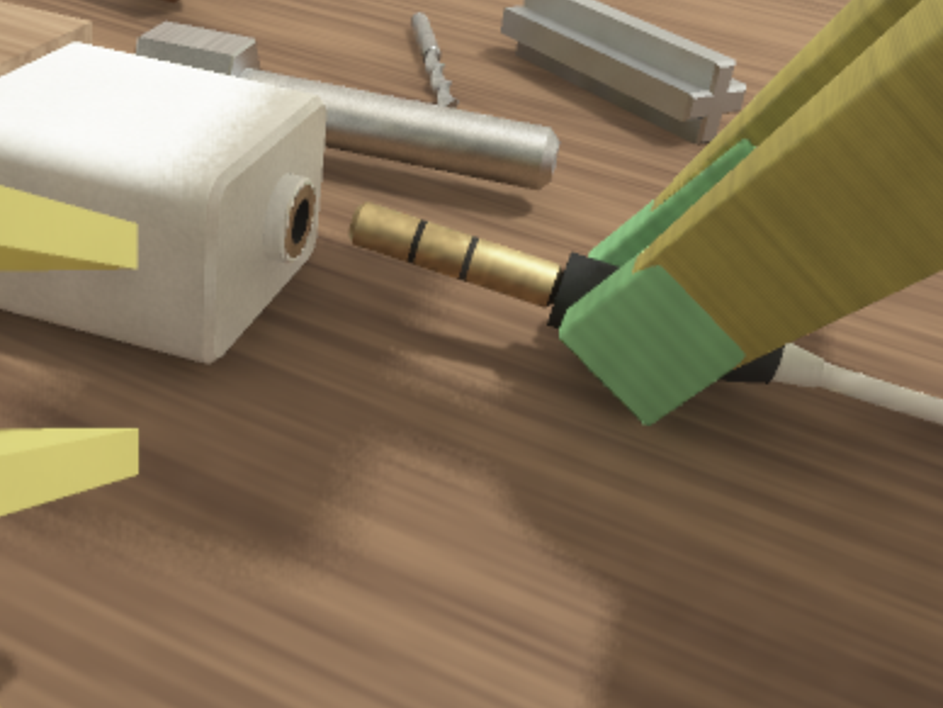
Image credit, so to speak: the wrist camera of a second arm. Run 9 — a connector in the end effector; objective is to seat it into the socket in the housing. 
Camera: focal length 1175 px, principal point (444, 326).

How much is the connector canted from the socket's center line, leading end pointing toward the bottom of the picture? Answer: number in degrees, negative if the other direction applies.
-5

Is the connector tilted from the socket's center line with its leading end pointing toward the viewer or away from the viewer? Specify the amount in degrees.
Toward, 5°

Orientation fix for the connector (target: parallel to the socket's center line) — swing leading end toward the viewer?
No

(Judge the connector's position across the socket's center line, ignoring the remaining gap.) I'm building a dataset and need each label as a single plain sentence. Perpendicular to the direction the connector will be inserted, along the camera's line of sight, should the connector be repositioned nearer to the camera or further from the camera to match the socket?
It should be repositioned nearer to the camera.

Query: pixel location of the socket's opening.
(300, 221)

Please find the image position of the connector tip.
(354, 221)

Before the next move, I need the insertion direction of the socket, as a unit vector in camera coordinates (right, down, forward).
[-0.96, -0.24, 0.17]

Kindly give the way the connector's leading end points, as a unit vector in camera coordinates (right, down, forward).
[-0.95, -0.31, 0.07]

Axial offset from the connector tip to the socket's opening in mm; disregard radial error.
6.5 mm

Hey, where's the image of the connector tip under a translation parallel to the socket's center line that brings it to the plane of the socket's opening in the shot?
(310, 210)
